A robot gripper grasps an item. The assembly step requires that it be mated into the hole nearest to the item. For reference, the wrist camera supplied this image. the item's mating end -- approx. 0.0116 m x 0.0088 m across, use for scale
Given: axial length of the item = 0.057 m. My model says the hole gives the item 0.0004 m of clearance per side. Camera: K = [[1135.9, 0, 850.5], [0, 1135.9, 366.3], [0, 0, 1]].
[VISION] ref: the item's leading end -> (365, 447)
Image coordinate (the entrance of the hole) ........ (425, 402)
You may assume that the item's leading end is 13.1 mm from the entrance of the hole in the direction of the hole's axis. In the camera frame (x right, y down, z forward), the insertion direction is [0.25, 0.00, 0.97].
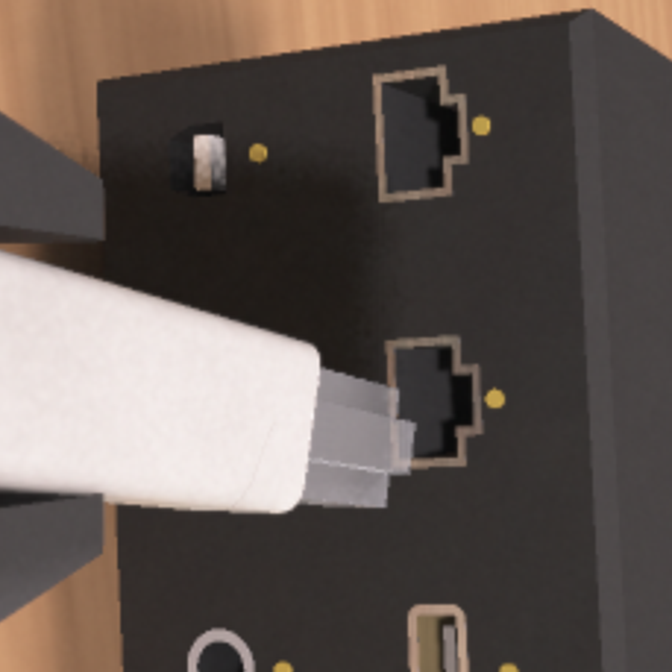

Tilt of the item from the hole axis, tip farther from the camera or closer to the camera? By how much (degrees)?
Farther, 1 deg

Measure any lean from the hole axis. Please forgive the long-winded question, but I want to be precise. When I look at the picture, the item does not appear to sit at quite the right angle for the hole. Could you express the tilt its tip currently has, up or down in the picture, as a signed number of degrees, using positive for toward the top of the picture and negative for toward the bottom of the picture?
-11°

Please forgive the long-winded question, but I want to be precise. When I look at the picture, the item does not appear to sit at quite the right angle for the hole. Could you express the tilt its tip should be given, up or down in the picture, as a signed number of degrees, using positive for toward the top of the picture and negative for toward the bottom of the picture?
+11°

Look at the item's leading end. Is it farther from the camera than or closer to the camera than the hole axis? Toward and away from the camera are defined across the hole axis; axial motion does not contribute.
Closer

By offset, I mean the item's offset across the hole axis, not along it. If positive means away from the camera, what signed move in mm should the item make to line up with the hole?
+1.9 mm

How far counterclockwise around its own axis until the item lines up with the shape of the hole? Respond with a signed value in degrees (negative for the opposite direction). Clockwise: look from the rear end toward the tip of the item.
3

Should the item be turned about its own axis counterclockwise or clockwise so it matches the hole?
Counterclockwise
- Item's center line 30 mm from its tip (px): (100, 398)
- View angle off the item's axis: 38 deg
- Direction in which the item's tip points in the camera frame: [0.24, 0.19, 0.95]
